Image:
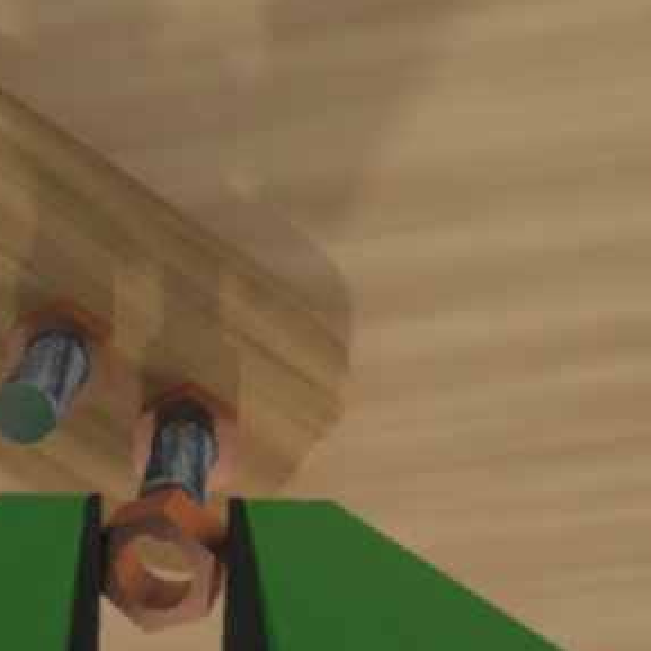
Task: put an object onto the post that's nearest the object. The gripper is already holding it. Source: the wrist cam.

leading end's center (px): (171, 545)
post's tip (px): (168, 511)
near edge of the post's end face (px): (175, 480)
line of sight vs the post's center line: 25 degrees
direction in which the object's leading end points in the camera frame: [0.29, -0.17, 0.94]
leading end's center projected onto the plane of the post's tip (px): (173, 540)
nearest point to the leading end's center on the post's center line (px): (166, 516)
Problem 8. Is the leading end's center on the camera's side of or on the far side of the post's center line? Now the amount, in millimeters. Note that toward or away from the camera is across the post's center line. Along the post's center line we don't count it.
far side, 2 mm
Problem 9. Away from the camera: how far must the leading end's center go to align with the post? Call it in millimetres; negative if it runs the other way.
-2
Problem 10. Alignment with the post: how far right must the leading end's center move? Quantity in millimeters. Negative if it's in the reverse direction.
-1
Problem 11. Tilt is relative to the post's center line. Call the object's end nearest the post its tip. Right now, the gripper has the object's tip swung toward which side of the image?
Right
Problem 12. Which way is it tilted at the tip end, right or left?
right
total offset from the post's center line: 3 mm
